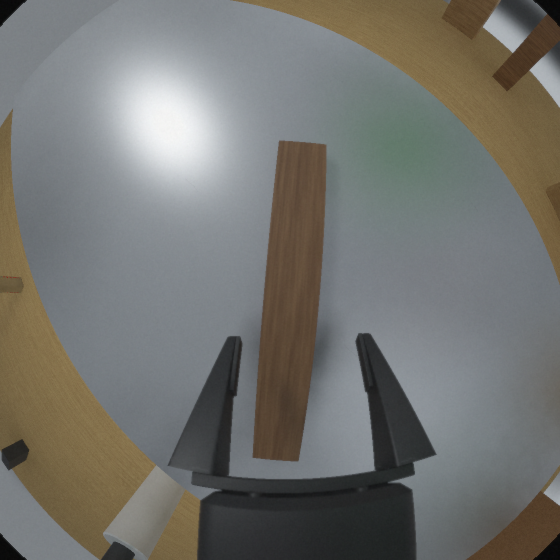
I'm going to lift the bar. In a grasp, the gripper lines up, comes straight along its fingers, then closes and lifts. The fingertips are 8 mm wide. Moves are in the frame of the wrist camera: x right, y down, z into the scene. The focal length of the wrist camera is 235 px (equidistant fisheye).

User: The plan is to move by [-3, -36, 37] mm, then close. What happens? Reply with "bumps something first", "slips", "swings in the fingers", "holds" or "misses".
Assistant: holds

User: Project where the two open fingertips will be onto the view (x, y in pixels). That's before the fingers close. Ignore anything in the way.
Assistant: [245, 274] and [336, 272]

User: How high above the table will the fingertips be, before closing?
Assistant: 9 mm
